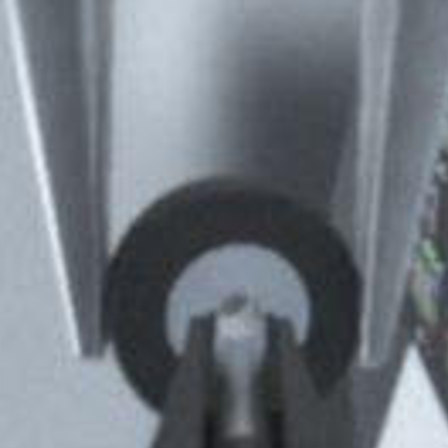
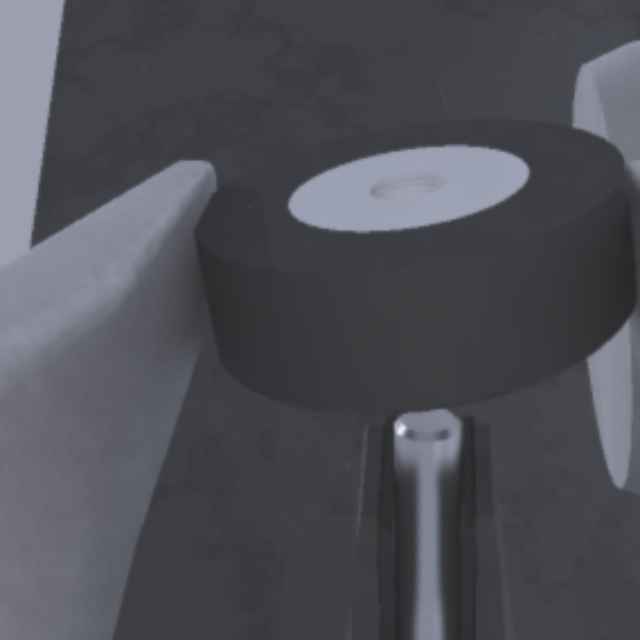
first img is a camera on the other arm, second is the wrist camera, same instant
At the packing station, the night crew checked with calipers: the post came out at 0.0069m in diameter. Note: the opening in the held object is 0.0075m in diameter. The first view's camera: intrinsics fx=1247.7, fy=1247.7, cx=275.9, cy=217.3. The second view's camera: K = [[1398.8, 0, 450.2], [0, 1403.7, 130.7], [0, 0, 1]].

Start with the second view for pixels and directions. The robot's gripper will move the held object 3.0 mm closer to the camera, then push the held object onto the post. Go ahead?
Not yet. That move goes the wrong way. Swing the held object's tail end 8° right, pivoting on its leading end. Move the held object 3.0 mm farther from the camera. Then push it straight on.

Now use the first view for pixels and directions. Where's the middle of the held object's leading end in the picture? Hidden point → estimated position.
x=239, y=316

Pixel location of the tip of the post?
x=238, y=358

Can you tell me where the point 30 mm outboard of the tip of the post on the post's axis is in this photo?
x=236, y=308

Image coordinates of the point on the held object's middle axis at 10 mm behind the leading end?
x=230, y=301

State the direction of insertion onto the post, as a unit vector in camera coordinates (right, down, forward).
[0.04, 0.18, -0.98]

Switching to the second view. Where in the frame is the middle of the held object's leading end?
x=428, y=314

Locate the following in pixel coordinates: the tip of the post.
x=427, y=419

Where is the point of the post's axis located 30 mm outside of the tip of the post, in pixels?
x=426, y=141

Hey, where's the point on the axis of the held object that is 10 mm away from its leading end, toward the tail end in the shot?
x=413, y=219

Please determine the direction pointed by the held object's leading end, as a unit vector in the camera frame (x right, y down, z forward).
[0.13, 0.95, 0.29]

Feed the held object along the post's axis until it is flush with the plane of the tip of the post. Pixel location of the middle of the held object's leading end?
x=428, y=433

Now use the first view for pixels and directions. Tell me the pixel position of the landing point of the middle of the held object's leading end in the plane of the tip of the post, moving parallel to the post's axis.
x=240, y=339

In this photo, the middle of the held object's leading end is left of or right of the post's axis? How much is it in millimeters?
right, 0.4 mm
